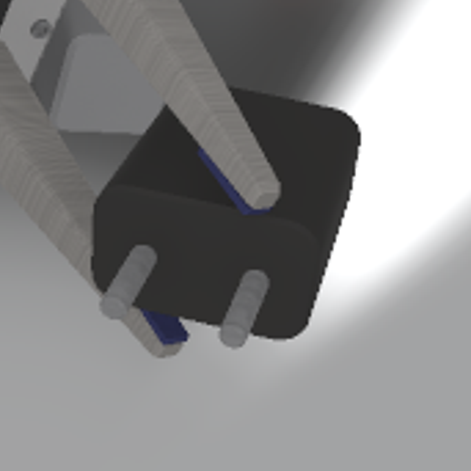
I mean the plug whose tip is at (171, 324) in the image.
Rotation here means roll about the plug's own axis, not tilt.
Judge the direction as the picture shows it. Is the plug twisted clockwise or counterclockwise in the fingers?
Counterclockwise
